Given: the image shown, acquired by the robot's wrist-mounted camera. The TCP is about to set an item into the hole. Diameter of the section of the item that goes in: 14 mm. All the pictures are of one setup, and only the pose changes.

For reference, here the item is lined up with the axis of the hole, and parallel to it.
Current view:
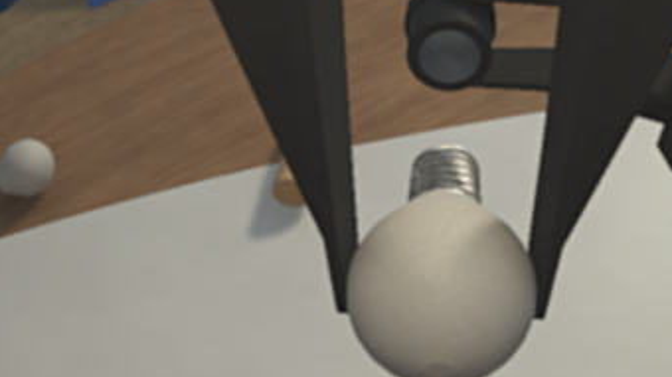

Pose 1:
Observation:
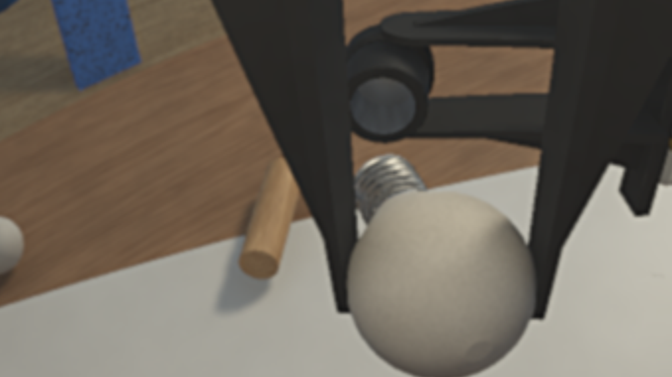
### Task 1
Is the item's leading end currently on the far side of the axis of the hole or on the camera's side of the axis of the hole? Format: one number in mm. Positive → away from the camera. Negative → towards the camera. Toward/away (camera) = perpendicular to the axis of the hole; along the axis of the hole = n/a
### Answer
0.4

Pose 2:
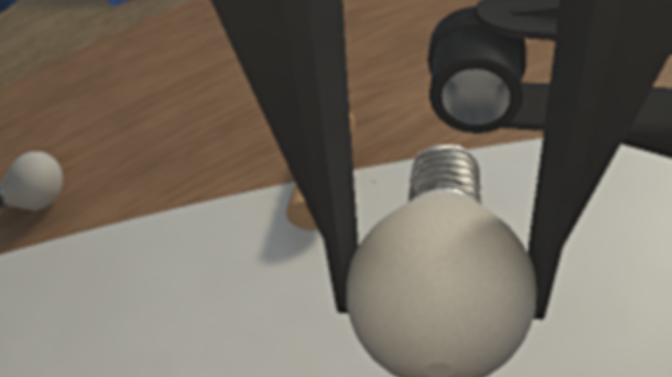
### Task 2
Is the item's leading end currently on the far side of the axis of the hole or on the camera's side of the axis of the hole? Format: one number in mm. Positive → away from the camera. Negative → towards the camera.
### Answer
0.4

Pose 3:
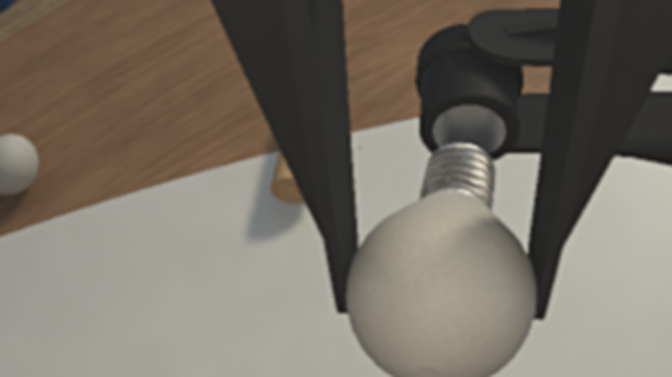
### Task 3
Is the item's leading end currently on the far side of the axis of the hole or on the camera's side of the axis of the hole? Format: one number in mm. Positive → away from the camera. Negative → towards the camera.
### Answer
-0.9

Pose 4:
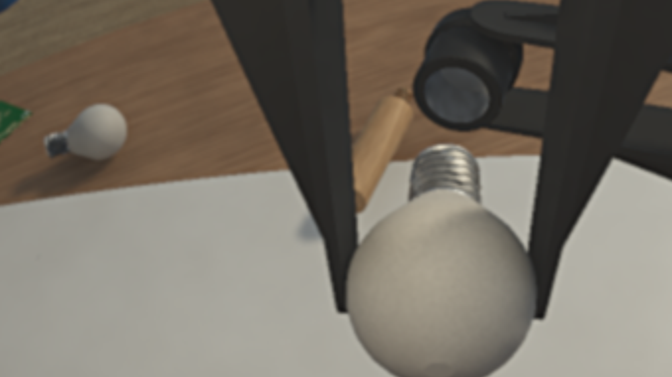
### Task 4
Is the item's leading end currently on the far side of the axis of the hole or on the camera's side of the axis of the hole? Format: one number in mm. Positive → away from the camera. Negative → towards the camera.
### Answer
-2.1

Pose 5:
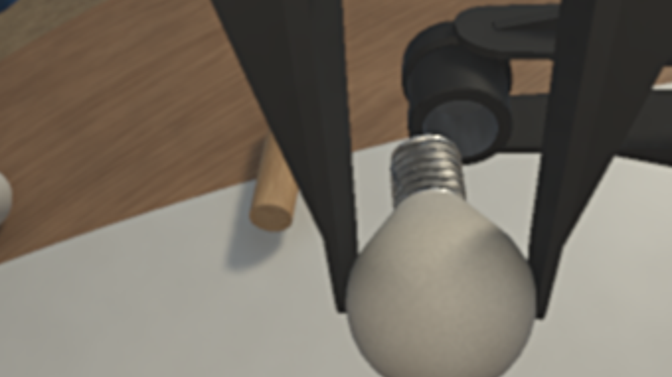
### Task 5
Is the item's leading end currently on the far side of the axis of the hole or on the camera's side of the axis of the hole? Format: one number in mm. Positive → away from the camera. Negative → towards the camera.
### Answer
-0.2

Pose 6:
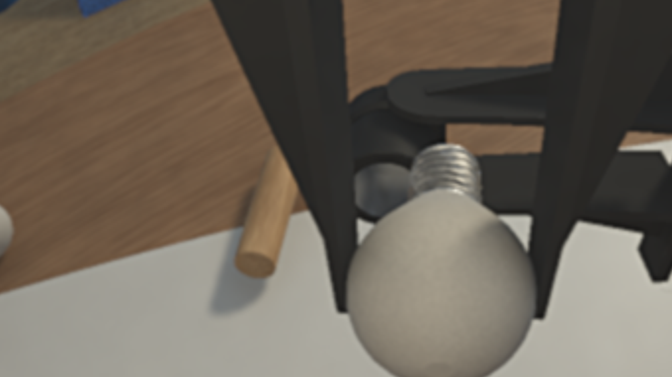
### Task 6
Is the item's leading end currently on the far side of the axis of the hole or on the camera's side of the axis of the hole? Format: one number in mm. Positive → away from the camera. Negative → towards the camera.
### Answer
-8.5

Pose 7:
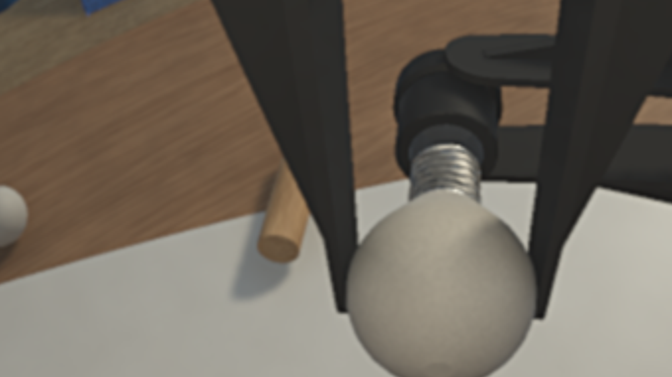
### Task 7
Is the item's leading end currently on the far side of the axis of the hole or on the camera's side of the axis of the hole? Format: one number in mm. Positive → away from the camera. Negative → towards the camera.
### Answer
0.2
